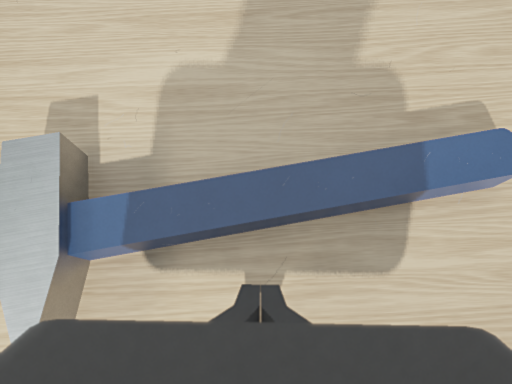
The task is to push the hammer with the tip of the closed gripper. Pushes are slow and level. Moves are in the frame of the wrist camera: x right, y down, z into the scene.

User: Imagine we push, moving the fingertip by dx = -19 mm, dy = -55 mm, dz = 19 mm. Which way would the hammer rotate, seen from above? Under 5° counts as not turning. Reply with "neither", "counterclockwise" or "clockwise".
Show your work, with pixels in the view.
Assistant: The push goes from (260, 304) to (219, 175).
In the view, it goes mostly up.
The center of mass is at (77, 224).
The push's line passes right of the center of mass.
Pushing up, right of the center of mass, turns it counterclockwise.
Answer: counterclockwise
